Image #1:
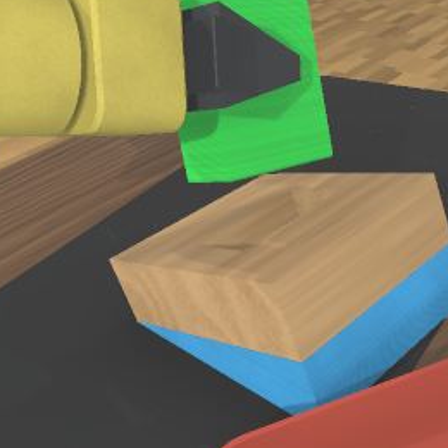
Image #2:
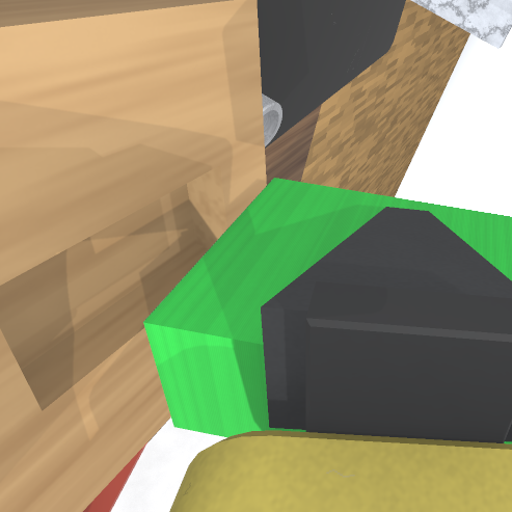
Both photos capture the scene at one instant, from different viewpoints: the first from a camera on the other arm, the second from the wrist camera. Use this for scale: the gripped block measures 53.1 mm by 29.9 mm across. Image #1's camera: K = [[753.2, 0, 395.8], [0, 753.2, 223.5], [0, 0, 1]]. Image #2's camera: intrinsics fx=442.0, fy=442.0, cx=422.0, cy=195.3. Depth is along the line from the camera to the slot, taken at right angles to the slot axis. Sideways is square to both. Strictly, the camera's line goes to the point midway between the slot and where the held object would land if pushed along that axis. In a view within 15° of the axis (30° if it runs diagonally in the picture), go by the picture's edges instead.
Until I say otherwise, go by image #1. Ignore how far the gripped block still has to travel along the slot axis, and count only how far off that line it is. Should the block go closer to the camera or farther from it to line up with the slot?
Closer
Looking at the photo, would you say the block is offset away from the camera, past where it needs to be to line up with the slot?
Yes
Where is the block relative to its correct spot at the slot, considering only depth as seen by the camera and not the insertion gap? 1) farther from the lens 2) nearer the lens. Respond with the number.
1
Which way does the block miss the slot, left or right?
right
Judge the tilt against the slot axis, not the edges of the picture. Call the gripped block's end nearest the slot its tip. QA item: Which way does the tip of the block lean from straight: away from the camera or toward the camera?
The tip leans 8° toward the camera.
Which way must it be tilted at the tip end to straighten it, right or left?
right
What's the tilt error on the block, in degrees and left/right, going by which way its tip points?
9° left
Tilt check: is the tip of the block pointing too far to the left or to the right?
left
